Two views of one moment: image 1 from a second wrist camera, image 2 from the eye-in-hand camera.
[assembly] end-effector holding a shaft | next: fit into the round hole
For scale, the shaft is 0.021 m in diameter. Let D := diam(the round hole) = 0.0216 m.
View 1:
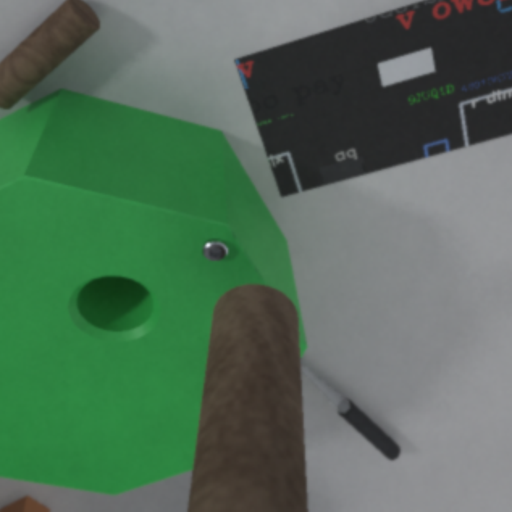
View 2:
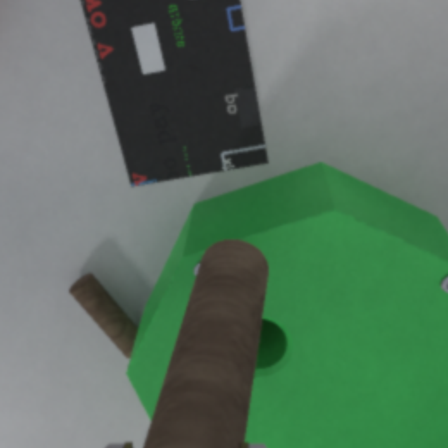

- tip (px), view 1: (255, 318)
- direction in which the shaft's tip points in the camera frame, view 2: [0.11, -0.53, 0.84]
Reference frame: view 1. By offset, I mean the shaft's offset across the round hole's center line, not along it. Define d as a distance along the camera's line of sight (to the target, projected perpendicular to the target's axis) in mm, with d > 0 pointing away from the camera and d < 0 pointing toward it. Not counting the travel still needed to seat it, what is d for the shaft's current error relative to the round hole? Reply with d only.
-14.2
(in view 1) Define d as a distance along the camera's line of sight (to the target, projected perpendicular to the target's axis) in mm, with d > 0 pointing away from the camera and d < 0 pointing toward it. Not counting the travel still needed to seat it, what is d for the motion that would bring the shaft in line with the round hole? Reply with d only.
14.2
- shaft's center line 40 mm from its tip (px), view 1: (249, 466)
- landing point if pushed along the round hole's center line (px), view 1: (250, 274)
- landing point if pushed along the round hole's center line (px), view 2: (235, 247)
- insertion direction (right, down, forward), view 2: [0.02, -0.44, 0.90]
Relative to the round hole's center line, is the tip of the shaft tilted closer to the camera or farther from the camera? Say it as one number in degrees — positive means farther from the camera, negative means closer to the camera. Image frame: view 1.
+4.5
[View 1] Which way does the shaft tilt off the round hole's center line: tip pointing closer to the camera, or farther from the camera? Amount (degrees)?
farther, 4.5°
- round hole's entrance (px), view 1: (114, 309)
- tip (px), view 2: (234, 269)
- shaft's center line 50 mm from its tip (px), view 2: (209, 381)
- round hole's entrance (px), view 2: (257, 347)
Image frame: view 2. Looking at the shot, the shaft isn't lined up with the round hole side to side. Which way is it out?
Left
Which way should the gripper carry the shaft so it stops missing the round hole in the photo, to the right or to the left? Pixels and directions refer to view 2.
It should carry it to the right.
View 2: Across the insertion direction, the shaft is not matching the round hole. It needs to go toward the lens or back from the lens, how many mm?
Back from the lens, 38.6 mm.
